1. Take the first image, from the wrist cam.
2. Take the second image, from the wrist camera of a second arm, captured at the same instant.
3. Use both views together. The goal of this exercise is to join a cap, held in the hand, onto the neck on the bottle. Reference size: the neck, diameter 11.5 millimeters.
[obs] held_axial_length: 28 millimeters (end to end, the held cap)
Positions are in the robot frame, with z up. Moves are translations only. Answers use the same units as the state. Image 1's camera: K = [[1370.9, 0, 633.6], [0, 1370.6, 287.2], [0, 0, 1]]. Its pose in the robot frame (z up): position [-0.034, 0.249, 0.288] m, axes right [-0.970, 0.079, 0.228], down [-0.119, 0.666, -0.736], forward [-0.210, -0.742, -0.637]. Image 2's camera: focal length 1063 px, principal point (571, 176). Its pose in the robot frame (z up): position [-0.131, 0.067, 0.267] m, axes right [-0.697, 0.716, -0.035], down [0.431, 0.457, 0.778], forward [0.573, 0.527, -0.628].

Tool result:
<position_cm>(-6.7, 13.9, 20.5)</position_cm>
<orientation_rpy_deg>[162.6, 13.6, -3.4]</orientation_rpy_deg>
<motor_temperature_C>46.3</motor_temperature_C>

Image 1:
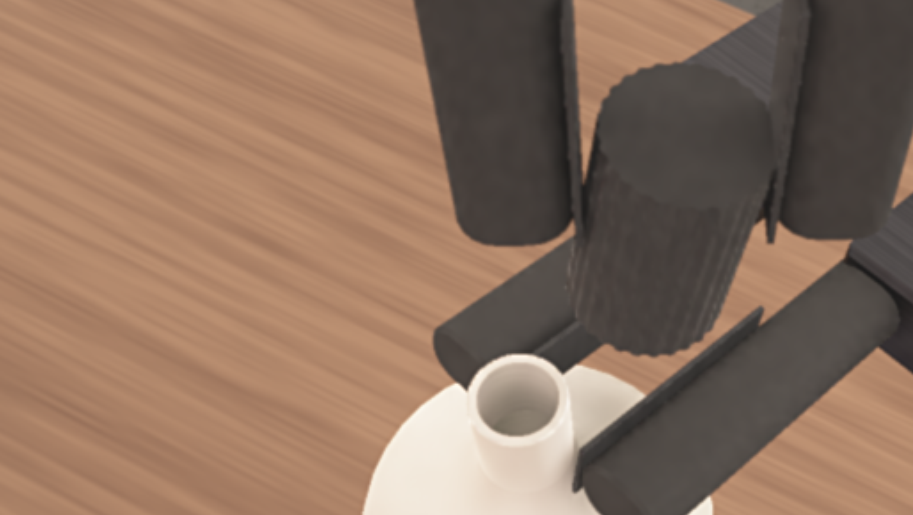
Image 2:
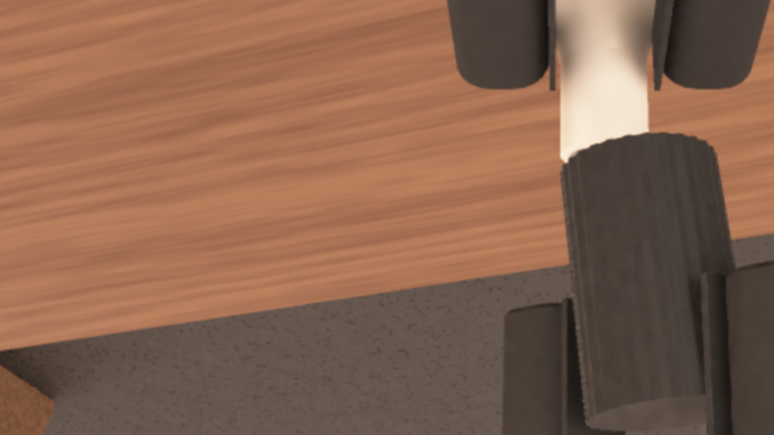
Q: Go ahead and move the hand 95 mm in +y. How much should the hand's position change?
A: (0.0, 9.5, 0.0)

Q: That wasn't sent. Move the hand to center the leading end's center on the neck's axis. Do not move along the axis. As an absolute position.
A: (-5.3, 14.8, 19.9)
